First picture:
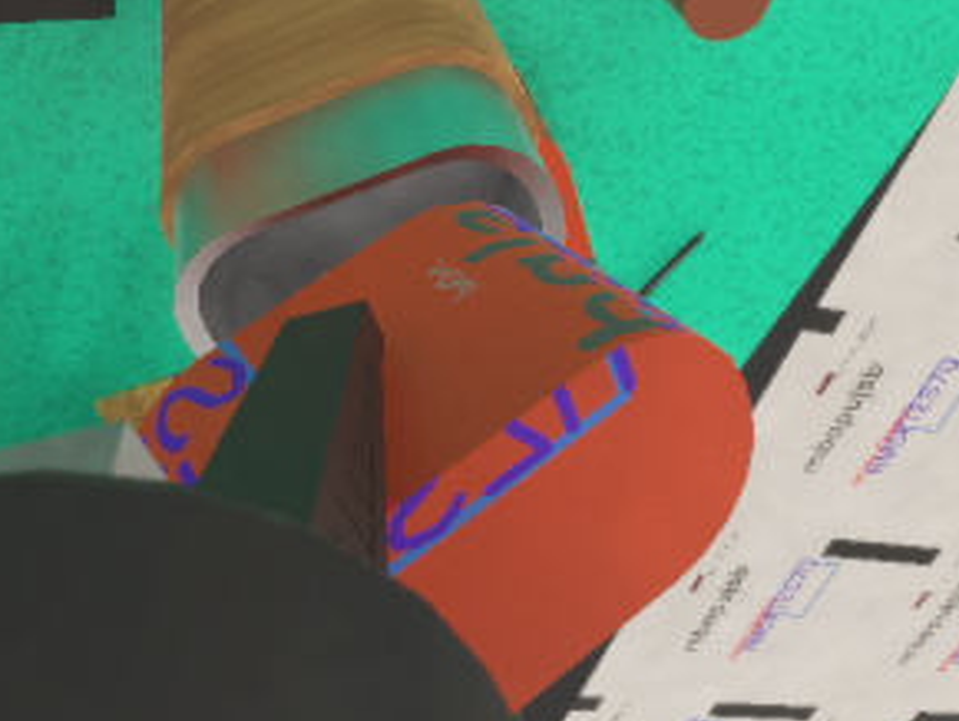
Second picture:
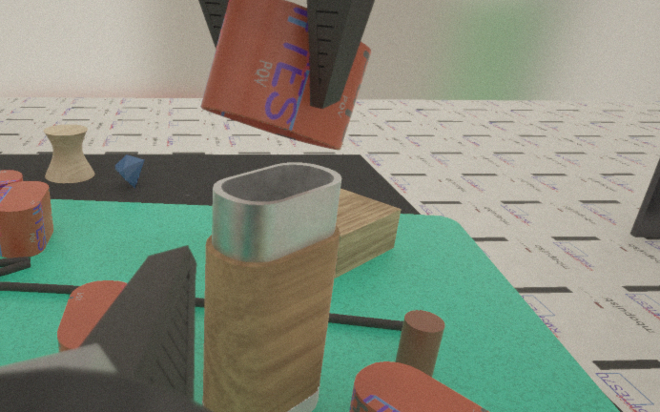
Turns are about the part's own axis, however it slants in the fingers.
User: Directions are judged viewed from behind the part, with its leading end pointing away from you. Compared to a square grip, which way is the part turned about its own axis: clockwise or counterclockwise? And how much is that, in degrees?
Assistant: clockwise, 1 deg

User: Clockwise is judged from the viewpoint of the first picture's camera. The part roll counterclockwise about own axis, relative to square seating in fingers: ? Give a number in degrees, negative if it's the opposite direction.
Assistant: -1
